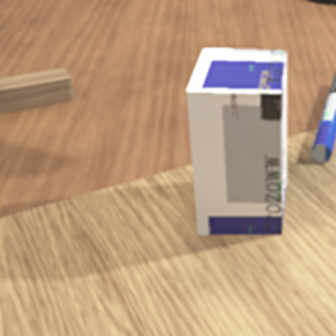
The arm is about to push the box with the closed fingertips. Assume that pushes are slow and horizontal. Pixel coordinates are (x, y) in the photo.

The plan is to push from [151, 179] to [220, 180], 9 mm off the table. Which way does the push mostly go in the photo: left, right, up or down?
right

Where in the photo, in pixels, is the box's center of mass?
[242, 141]

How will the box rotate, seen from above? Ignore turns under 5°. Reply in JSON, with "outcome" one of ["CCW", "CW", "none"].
{"outcome": "CW"}
